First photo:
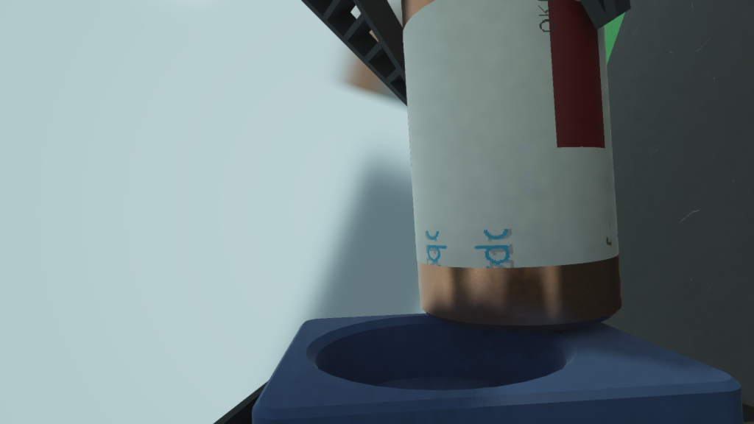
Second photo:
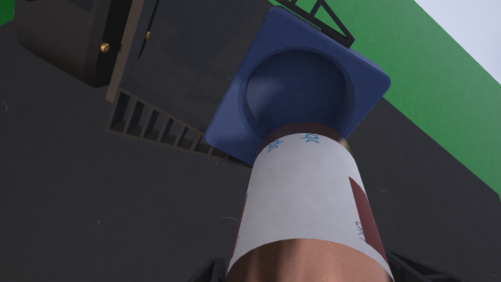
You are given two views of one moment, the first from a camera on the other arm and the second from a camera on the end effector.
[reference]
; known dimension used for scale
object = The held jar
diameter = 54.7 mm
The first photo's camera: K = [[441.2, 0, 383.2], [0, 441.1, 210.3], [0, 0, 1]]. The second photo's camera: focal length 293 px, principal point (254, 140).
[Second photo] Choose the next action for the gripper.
Shift the held jar 4 mm left and 35 mm to the near side. Then guide it straight in.
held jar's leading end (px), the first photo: (515, 307)
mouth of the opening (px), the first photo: (436, 341)
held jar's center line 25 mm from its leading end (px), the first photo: (509, 221)
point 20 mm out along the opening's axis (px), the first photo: (432, 256)
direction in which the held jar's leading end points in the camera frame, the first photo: [0.06, 1.00, -0.01]
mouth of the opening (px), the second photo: (294, 105)
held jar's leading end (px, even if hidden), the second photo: (303, 164)
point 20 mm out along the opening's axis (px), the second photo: (294, 123)
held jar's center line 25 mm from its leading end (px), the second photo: (304, 191)
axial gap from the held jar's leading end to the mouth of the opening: 2 mm
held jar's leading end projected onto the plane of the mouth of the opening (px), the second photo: (303, 161)
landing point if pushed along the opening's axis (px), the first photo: (515, 316)
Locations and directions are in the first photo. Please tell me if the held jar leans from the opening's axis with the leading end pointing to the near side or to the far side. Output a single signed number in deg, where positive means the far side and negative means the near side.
2
